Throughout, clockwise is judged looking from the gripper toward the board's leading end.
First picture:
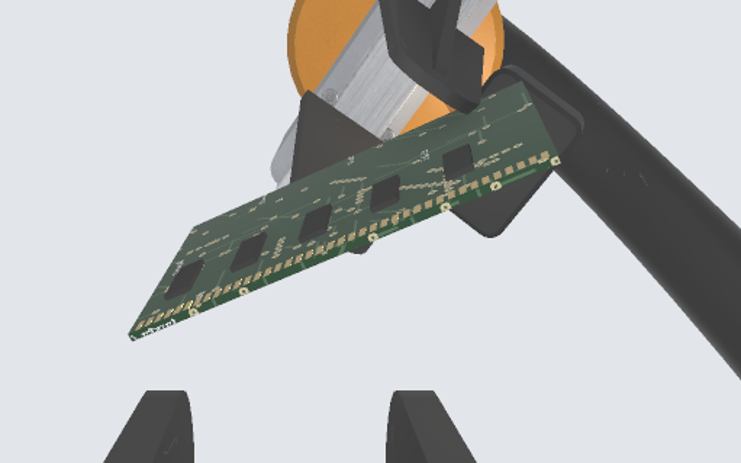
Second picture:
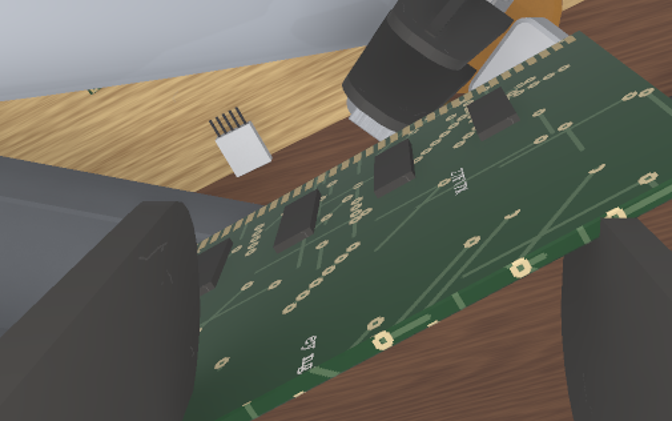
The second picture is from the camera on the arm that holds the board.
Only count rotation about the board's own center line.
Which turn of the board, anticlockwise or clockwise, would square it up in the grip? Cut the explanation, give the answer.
Clockwise
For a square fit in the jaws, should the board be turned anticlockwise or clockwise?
Clockwise
